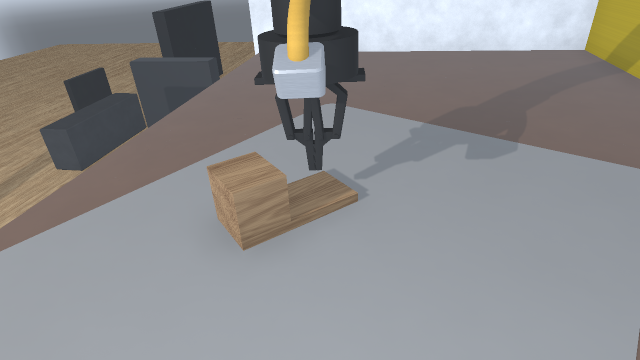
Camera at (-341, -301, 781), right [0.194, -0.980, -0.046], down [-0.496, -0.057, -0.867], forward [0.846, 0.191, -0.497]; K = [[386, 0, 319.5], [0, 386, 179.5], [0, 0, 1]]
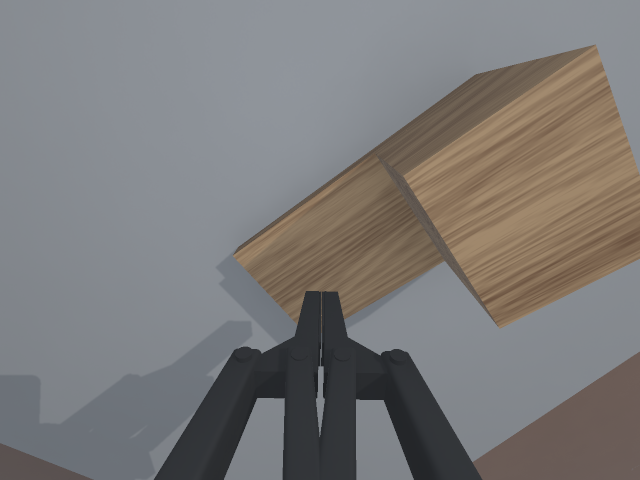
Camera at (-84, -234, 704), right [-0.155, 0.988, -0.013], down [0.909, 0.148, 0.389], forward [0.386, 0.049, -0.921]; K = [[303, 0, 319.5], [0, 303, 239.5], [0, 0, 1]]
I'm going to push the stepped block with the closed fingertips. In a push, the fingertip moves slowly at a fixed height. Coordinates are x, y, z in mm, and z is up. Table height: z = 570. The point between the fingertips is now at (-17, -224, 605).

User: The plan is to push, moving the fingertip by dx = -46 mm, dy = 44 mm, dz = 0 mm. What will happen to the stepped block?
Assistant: It slides along with almost no turn.
